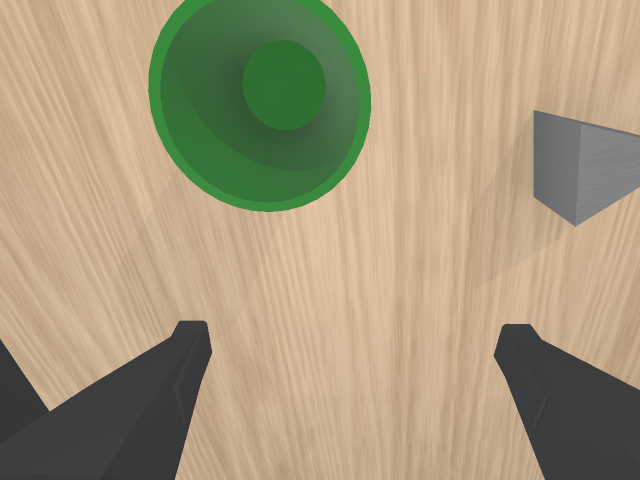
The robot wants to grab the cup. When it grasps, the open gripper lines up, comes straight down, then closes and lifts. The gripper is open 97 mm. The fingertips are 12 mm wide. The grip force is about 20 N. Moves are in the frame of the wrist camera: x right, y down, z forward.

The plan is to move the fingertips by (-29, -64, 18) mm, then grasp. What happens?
It's held firmly, and lifts cleanly.

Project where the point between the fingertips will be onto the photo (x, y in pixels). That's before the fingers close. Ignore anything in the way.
(273, 161)

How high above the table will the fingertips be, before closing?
52 mm
